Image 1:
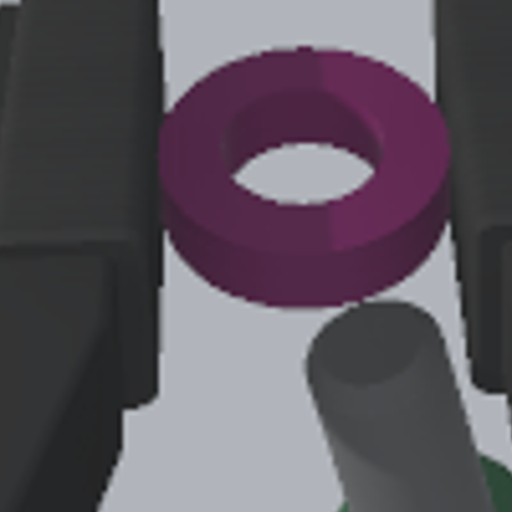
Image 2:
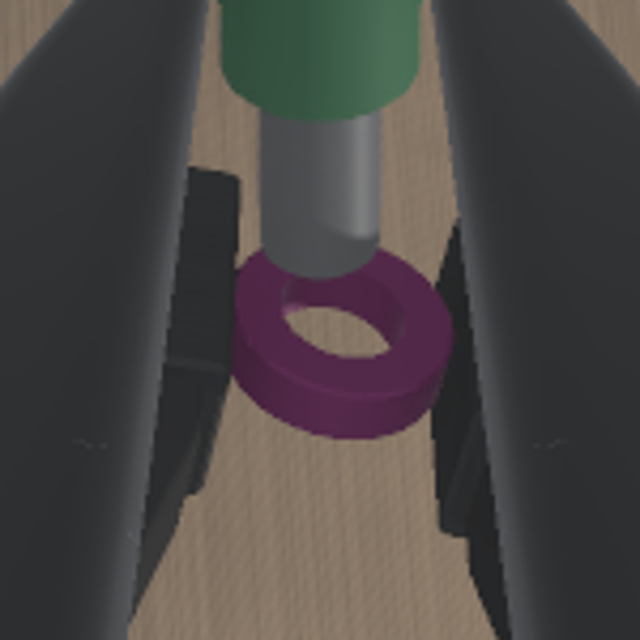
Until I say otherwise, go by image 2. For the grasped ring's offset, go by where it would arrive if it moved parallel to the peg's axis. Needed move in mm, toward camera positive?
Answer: 3.2 mm
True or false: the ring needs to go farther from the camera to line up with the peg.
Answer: False
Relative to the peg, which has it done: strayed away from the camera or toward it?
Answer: away
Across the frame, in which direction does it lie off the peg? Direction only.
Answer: right
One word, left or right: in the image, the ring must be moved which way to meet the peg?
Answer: left
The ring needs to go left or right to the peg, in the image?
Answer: Left
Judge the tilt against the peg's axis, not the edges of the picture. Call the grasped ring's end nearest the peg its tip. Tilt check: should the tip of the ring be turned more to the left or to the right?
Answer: left
